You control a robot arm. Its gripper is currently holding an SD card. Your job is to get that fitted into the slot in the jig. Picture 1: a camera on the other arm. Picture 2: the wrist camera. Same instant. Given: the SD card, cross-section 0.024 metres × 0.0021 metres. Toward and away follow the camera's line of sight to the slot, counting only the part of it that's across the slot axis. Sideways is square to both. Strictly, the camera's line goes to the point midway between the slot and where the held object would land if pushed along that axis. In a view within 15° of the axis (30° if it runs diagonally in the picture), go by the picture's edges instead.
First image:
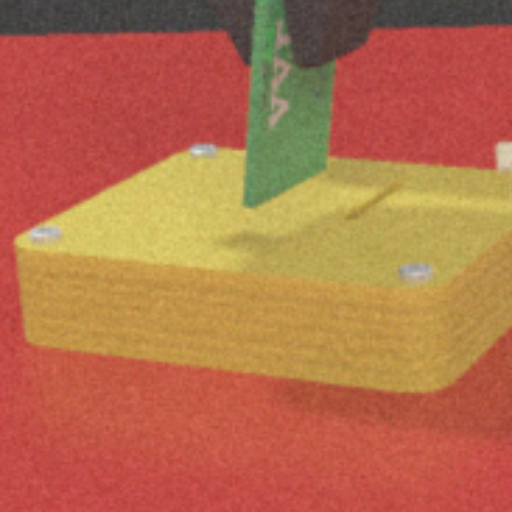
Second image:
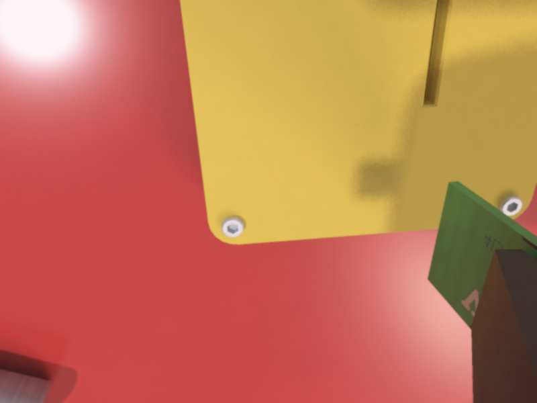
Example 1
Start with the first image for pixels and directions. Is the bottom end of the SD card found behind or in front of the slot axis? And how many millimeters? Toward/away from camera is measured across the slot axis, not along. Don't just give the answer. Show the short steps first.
The first image: leading end at (285, 188), slot at (374, 199)
The second image: leading end at (441, 232), slot at (438, 43)
Let g be the gap along the axis, d the offset away from the first image's camera, and s the offset to the right in the first image
s ≈ -14.5 mm
In the first image it looks 2.2 mm out along the axis: 0.96 g + 0.28 d + 0.01 s = 2.2
In the second image it looks 17.0 mm out along the axis: 0.44 g - 0.63 d + 0.64 s = 17.0
Solving: g = 12.1 mm, d = -33.2 mm
=> 33.2 mm in front
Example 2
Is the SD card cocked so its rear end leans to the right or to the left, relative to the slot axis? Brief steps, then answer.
Leading end at (285, 188)
10 mm back along its center line: (290, 126)
If it were straight, that would be at (282, 125)
The difference has a component of 8.0 px to the right
At about 6.52 px/mm, that's 8.0 / 6.52 = 1.2 mm
Its rear end leans asin(1.2 / 10) = 7° that way, so its leading end points to the left
=> right
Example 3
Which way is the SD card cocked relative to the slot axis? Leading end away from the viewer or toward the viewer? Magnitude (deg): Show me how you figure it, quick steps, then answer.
If it were straight, the SD card would be seen about 74° from end-on
It's seen about 71° from end-on
Its rear end leans 74 - 71 = 3° toward the viewer, so its leading end points away from the viewer
=> 3 deg away
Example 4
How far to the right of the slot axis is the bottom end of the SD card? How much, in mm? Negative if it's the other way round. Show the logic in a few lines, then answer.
Leading end at (285, 188), slot at (374, 199)
Gap along the axis ≈ 12.0 mm
Pushed straight in, it lands at (289, 261)
Its miss has a component of 87.3 px to the left
Scale that way ≈ 6.03 px/mm
Offset = 87.3 / 6.03 = 14.5 mm
=> -14.5
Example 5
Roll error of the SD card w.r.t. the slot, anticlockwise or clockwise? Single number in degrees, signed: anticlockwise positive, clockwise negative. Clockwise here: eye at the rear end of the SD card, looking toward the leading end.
-2
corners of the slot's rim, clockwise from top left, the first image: (339, 218), (394, 180), (407, 181), (352, 219)
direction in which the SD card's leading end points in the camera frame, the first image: [-0.09, 0.90, 0.43]
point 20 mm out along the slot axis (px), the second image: (493, 63)
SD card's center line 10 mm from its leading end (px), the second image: (470, 260)
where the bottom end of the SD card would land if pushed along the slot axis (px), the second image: (419, 205)
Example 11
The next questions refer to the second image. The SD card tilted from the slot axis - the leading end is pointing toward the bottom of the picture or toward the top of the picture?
down
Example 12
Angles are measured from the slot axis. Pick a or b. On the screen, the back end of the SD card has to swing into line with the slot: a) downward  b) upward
a
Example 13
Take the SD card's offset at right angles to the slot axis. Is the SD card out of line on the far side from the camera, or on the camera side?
On the far side from the camera, 23.5 mm.
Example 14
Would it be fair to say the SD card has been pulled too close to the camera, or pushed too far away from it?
pushed
